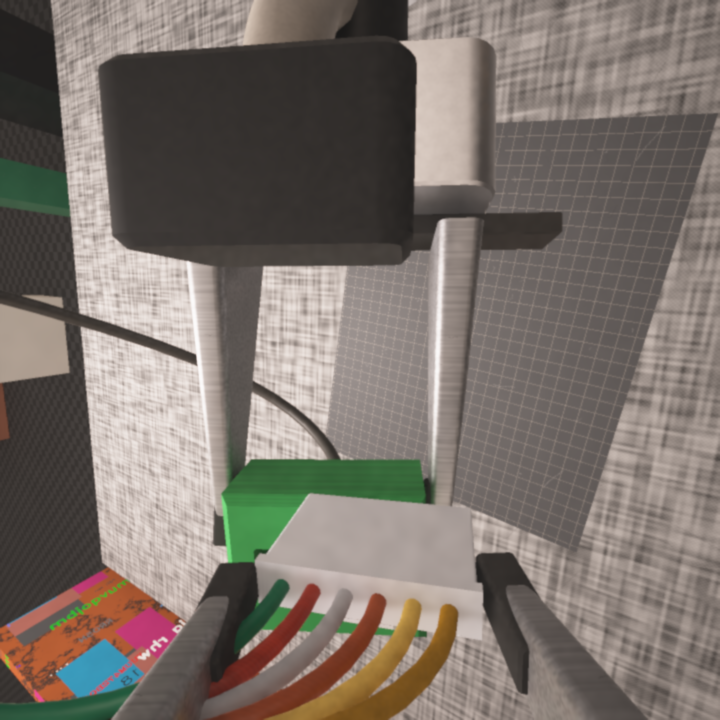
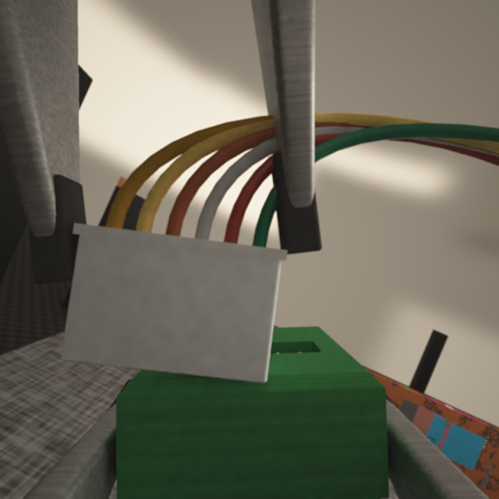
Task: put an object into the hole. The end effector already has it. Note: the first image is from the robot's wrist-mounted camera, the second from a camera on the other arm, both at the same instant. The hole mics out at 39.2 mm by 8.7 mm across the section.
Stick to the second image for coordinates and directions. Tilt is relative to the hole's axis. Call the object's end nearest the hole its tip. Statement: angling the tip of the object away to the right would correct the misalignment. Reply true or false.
true

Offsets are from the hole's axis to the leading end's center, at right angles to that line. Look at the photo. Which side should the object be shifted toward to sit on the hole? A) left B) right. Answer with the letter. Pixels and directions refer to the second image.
B

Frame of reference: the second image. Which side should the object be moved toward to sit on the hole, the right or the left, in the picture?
right

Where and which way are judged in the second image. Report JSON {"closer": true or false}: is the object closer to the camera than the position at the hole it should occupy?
{"closer": true}

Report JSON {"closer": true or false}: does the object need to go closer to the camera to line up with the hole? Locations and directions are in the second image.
{"closer": false}

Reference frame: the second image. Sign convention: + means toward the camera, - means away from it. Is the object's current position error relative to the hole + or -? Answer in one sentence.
The error is +.
